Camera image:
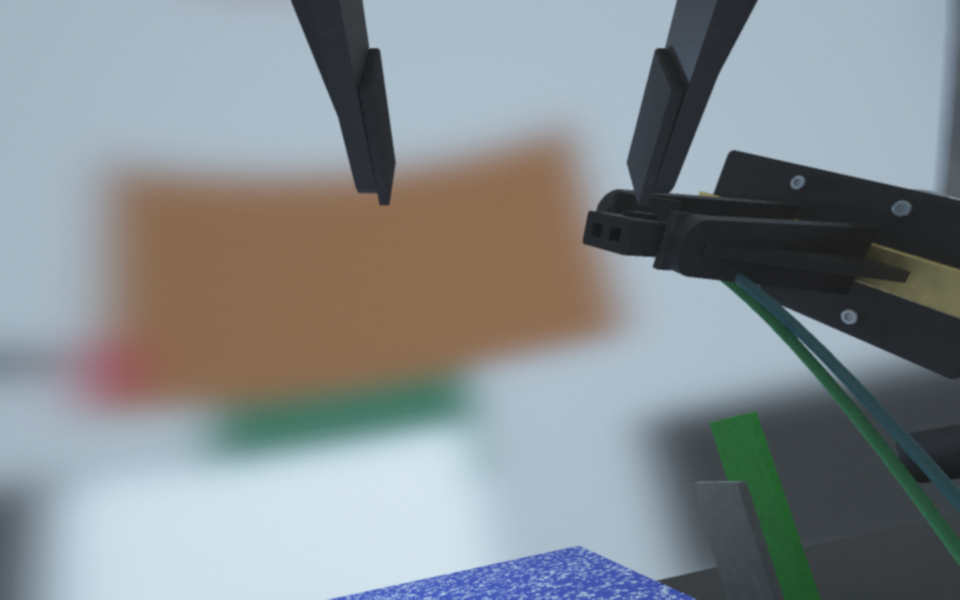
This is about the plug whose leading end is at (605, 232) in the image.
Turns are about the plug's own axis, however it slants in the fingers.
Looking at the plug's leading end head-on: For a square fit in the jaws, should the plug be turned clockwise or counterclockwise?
clockwise
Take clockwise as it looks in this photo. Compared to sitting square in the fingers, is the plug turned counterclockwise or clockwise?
counterclockwise
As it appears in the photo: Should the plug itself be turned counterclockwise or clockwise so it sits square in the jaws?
clockwise
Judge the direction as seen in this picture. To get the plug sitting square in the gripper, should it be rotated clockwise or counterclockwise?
clockwise
